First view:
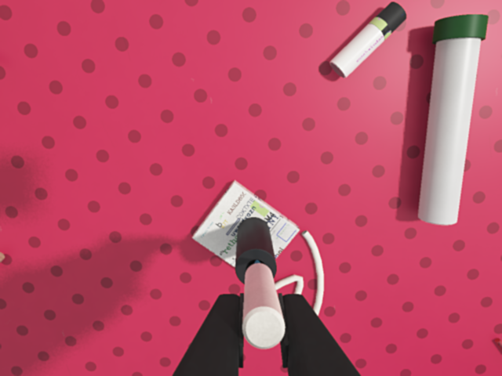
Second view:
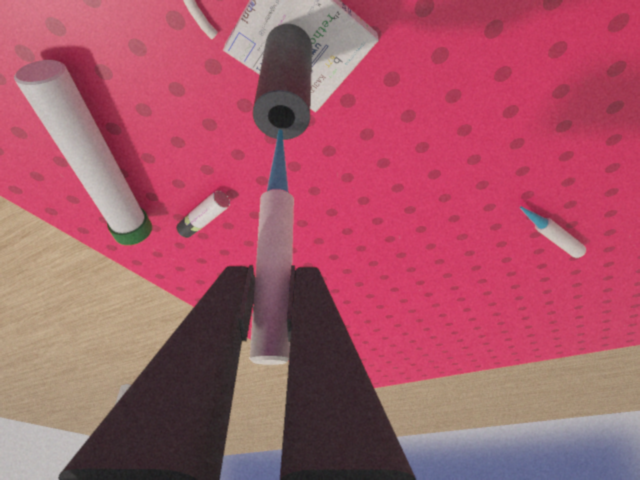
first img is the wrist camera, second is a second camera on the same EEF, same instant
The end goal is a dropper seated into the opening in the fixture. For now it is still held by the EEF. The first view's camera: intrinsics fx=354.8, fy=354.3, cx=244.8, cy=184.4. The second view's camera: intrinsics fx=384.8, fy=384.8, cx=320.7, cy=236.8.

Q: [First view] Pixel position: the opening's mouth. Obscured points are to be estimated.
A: [255, 268]
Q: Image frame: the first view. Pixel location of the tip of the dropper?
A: [257, 261]
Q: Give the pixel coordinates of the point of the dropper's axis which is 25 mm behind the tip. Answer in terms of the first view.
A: [258, 273]
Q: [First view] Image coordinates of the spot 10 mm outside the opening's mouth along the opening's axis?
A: [256, 277]
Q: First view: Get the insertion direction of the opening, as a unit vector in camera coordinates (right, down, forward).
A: [0.00, -0.22, 0.98]
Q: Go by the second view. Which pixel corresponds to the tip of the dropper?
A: [280, 130]
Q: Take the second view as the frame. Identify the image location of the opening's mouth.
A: [281, 117]
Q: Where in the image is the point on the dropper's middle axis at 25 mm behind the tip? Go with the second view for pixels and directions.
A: [278, 183]
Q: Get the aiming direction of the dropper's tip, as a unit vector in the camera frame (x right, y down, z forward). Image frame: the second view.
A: [-0.01, -0.90, 0.43]
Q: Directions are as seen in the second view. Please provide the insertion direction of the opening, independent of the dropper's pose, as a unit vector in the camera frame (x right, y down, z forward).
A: [0.00, -0.79, 0.62]
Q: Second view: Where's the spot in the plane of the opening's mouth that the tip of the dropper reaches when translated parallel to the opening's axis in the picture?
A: [280, 128]
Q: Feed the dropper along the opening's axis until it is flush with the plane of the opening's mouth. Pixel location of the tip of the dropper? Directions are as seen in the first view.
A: [257, 260]
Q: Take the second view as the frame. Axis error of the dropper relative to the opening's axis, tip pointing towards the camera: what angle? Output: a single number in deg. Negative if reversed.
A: 13
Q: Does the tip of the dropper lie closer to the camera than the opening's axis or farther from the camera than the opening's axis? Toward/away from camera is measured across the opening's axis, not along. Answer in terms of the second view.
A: farther
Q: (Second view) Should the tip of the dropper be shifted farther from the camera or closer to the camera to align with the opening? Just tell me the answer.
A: closer
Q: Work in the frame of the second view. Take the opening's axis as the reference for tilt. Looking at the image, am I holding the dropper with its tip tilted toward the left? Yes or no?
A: Yes
